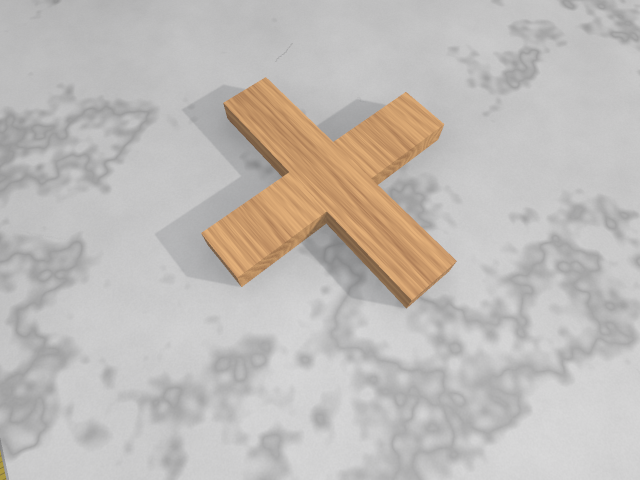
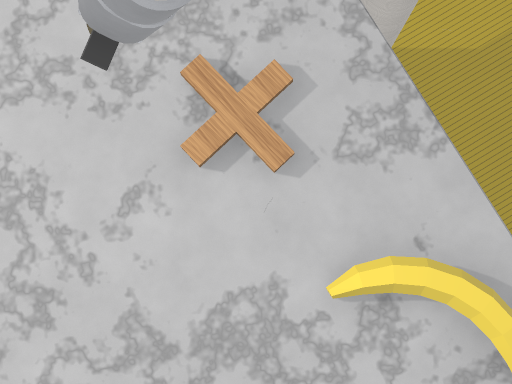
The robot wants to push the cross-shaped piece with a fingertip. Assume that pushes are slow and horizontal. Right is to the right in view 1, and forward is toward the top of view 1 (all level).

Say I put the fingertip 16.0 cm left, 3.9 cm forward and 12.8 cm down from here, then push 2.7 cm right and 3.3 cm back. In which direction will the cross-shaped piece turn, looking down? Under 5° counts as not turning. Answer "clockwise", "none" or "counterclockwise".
counterclockwise
